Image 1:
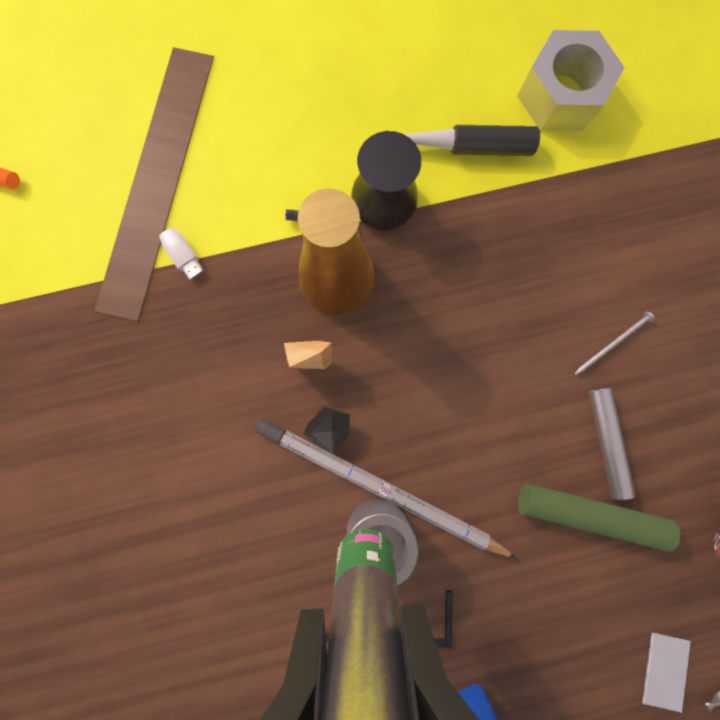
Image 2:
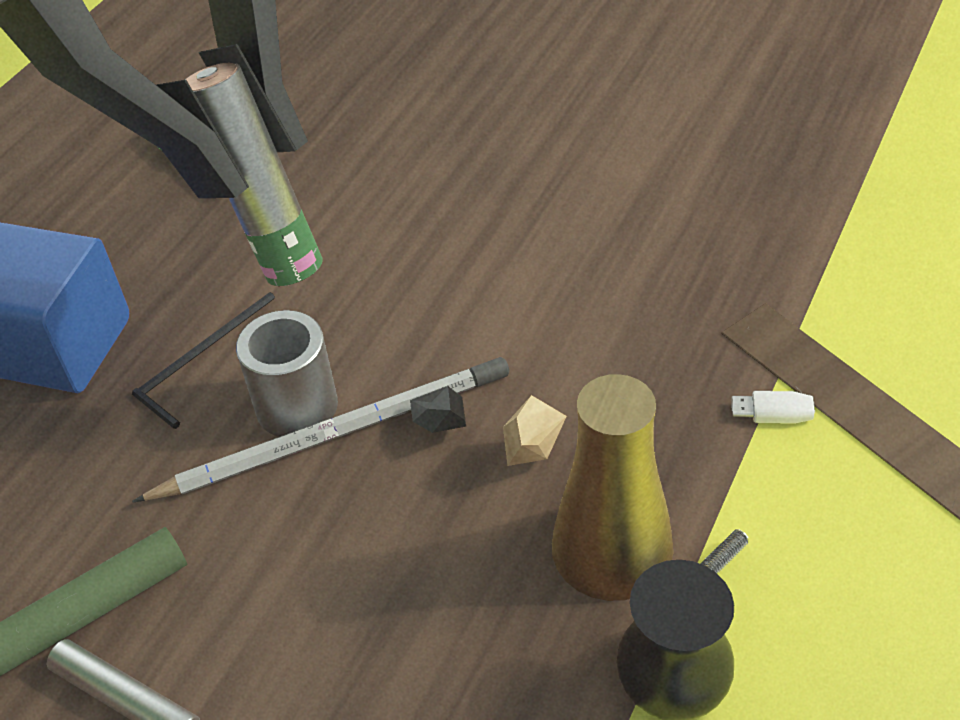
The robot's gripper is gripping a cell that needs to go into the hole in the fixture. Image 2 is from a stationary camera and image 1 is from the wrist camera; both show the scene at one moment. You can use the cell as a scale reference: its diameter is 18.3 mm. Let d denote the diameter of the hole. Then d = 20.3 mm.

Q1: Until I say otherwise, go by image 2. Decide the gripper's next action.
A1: Swing the cell's rear end 9° right and 17° towards the camera, pivoting on its tip. Shift the cell 10.3 mm left and 3.0 mm away from the camera. Then guide it straight in.
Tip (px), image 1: (366, 553)
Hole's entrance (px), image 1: (381, 551)
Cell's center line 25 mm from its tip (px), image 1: (365, 610)
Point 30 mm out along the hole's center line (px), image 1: (387, 578)
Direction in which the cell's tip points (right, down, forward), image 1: [0.02, -0.21, 0.98]
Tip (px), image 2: (294, 269)
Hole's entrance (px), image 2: (279, 341)
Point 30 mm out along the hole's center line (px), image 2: (261, 275)
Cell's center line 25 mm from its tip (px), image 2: (263, 199)
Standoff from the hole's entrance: 31.8 mm
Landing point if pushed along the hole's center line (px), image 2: (312, 339)
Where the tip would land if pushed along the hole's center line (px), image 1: (364, 529)

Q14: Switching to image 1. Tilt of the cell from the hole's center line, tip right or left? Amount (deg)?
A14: 1° right

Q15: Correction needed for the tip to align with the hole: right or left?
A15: Right

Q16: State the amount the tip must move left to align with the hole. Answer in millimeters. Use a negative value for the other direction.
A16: -6.9
